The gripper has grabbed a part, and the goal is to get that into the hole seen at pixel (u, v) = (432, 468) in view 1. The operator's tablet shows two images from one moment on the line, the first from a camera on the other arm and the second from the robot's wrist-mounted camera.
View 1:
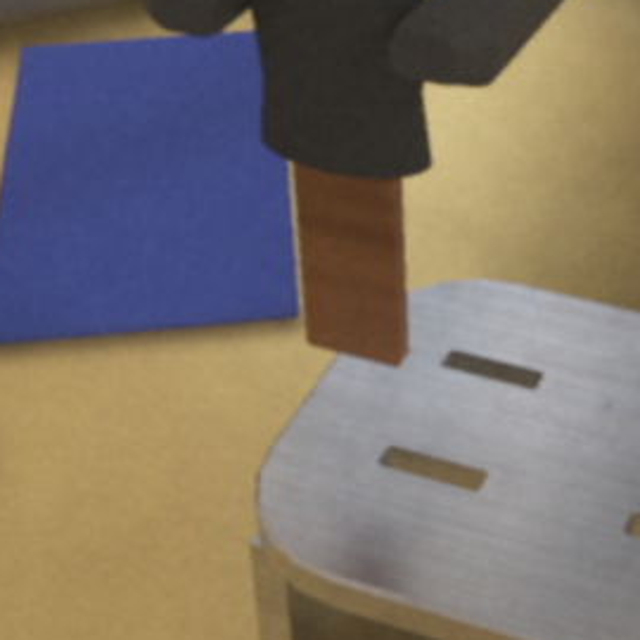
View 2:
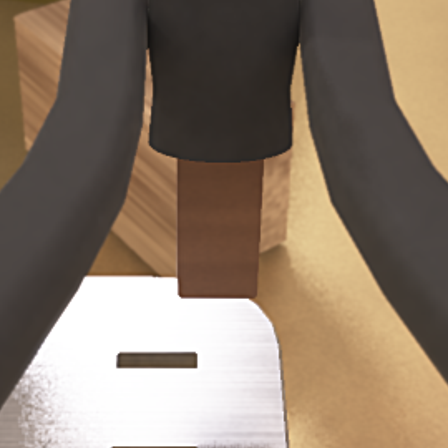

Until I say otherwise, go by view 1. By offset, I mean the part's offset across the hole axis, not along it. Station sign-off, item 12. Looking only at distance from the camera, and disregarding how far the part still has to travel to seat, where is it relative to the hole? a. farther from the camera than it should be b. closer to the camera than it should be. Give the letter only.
a

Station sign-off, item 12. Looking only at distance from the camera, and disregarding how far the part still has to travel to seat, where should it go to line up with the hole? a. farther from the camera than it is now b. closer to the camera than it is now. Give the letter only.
b

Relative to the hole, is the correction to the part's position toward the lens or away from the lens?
Toward the lens

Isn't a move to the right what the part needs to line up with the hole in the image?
Yes
